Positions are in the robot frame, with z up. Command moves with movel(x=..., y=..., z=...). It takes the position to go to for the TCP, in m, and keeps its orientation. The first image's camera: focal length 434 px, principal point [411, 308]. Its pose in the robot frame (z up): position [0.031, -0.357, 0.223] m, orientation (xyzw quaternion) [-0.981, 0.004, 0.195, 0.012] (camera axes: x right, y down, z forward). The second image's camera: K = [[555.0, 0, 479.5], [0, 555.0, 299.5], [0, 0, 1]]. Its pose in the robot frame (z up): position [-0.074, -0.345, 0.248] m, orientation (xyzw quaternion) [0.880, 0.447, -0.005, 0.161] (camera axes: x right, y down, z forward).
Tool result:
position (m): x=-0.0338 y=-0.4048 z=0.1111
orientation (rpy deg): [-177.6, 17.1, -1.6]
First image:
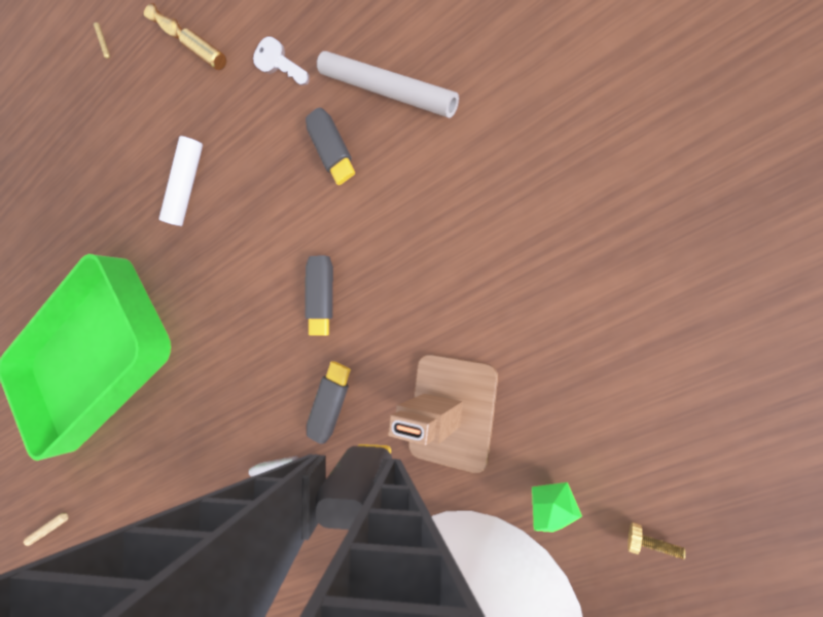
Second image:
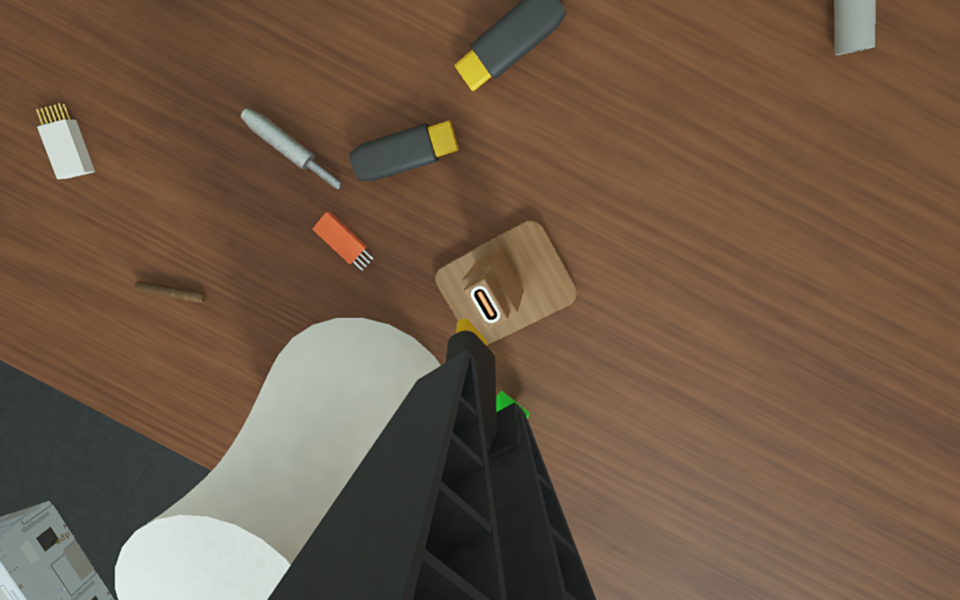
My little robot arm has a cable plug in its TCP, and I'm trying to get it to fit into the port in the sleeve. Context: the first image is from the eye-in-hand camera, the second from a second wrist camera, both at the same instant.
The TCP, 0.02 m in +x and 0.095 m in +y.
movel(x=-0.0138, y=-0.3098, z=0.1111)
